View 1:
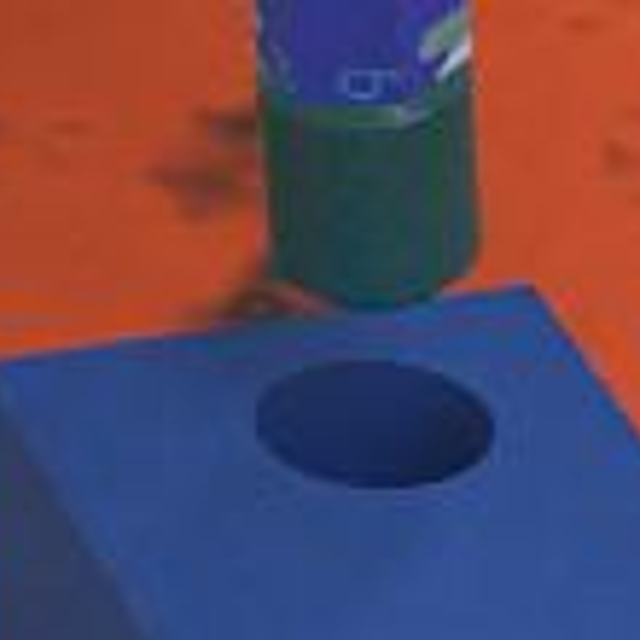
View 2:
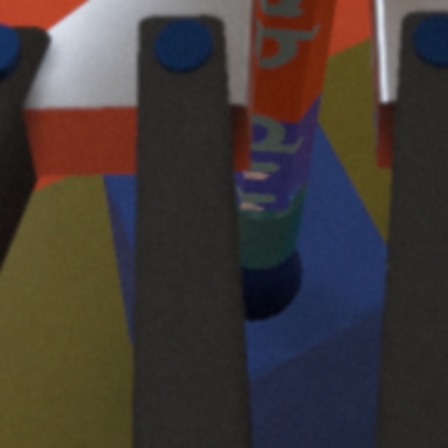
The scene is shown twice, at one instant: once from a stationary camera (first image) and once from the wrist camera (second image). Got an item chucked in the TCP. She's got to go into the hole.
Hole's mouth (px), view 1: x=374, y=423
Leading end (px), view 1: x=376, y=261
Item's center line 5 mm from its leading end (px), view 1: x=370, y=174
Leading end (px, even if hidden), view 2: x=257, y=233
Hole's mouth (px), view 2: x=256, y=273
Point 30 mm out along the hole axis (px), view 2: x=249, y=142
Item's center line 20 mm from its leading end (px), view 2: x=271, y=132
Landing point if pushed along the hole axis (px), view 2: x=259, y=271
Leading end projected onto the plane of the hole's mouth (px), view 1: x=366, y=425
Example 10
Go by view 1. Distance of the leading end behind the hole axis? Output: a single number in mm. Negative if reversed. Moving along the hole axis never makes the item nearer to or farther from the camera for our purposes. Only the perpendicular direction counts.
-0.2
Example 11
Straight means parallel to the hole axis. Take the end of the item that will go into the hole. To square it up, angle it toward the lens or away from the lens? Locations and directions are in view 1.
Toward the lens
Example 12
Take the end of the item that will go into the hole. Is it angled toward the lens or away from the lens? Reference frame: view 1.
Away from the lens
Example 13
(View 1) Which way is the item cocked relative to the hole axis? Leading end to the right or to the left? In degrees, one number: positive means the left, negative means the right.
-6
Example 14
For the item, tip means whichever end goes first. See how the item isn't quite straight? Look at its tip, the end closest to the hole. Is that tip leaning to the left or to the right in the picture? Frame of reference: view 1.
Right
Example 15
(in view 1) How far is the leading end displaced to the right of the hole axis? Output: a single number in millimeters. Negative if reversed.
-0.4
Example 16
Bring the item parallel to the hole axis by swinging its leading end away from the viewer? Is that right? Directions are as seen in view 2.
Yes
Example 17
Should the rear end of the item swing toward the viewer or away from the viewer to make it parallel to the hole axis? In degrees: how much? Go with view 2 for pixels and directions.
4° toward
